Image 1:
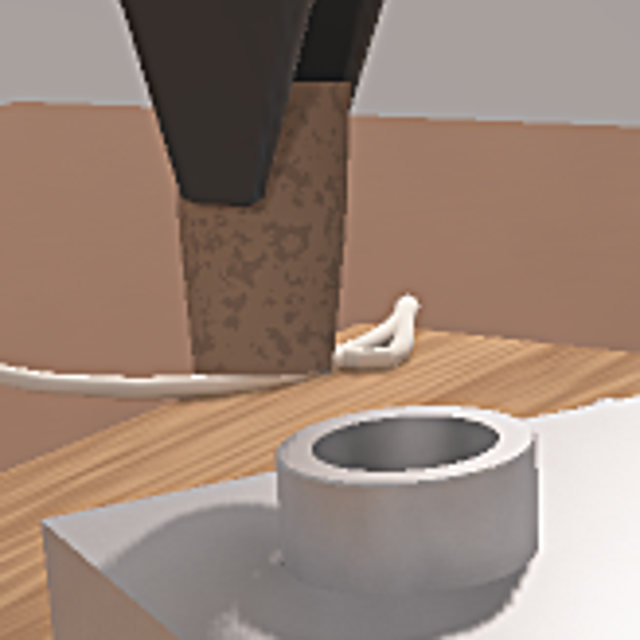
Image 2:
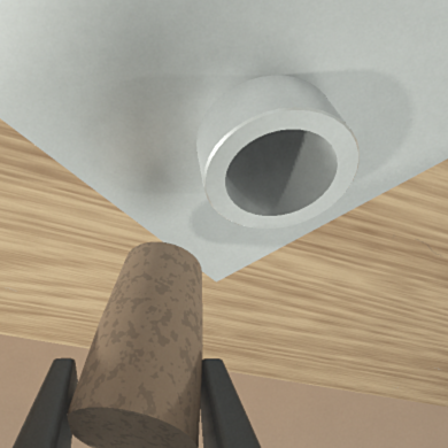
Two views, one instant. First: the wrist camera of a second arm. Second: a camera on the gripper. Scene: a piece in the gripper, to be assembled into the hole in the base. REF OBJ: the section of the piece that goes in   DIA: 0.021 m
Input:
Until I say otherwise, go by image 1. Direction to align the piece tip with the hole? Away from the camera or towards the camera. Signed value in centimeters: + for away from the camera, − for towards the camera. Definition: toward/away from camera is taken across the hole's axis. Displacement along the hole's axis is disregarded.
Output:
-3.0

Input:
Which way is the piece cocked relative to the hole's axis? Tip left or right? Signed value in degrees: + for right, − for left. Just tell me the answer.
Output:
-3

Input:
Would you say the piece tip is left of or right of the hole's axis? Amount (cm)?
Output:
Left, 1.7 cm

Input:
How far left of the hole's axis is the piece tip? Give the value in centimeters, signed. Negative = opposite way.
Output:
1.7

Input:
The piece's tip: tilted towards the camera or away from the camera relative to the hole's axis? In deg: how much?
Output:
Towards, 11°

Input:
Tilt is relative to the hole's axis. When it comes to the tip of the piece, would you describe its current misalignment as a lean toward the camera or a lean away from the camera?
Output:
Toward
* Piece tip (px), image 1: (263, 370)
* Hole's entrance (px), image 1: (404, 442)
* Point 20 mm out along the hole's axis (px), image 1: (397, 273)
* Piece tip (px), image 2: (163, 268)
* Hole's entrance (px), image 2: (280, 176)
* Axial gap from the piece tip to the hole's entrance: 0.2 cm
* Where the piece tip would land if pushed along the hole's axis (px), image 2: (163, 261)
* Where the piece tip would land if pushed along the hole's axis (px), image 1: (264, 384)
